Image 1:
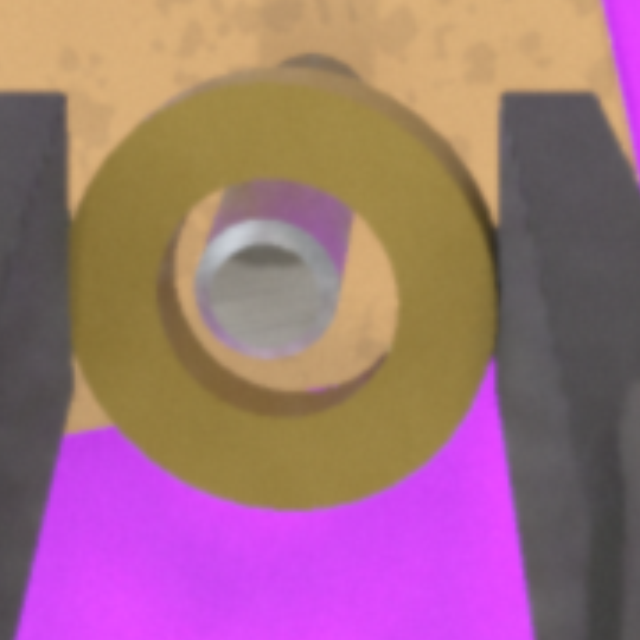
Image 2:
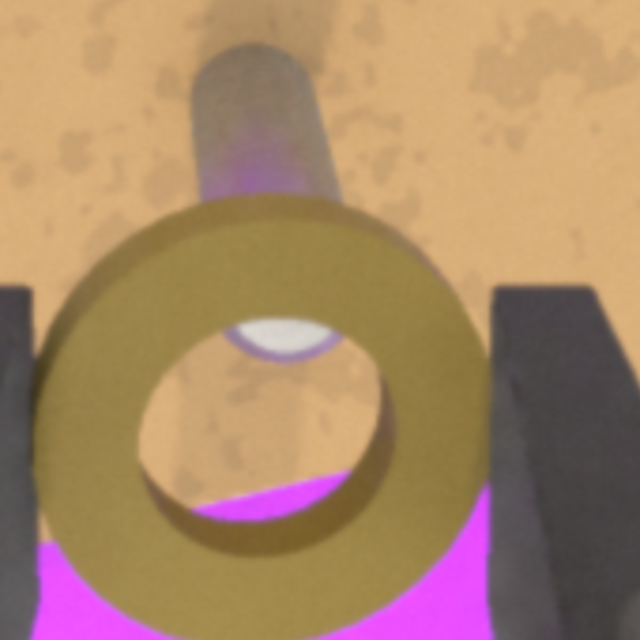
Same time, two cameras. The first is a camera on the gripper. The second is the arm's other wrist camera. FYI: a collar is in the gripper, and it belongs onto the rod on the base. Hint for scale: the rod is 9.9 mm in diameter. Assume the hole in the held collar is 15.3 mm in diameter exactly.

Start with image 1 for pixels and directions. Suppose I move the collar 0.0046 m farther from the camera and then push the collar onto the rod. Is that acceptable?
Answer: Not yet. Swing the collar's rear end 7 degrees right, pivoting on its leading end. Then make that move, and push it straight on.
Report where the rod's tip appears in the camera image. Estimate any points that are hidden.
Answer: (264, 296)
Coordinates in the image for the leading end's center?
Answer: (291, 276)
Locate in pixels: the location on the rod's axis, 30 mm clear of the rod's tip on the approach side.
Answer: (212, 495)
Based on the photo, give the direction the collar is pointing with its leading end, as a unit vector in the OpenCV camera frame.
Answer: [0.18, -0.12, 0.98]
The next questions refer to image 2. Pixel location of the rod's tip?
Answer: (287, 296)
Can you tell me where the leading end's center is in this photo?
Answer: (255, 405)
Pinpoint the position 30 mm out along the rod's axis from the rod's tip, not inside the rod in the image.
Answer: (324, 501)
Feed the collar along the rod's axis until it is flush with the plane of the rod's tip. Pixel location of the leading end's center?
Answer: (249, 360)
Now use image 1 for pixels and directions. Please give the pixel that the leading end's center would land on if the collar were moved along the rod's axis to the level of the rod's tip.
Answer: (300, 237)
